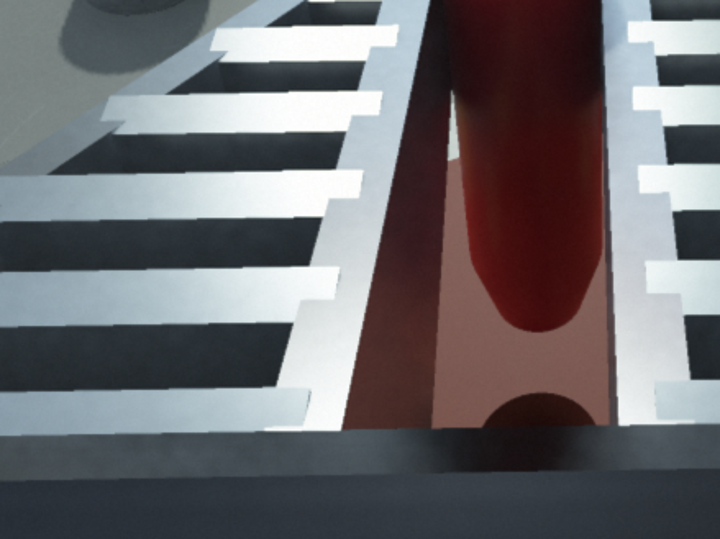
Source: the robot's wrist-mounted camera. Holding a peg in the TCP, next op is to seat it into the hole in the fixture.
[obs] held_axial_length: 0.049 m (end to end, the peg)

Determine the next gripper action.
Swing the peg's back end 2 degrees left, pivoting on its leading end. Shift the peg 0.18 cm left and 0.48 cm to the near side. Then push it straight in.
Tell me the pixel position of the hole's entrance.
(537, 448)
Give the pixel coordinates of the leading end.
(538, 295)
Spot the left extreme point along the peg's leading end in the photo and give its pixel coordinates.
(495, 301)
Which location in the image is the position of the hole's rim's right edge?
(600, 438)
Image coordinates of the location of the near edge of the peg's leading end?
(544, 332)
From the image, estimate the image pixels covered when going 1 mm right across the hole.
11.2
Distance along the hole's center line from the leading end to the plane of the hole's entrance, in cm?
1.54 cm
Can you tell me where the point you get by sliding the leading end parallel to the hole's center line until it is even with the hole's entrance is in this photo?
(551, 398)
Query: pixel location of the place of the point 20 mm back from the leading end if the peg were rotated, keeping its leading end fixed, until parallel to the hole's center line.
(518, 133)
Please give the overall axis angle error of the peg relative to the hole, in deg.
2 degrees
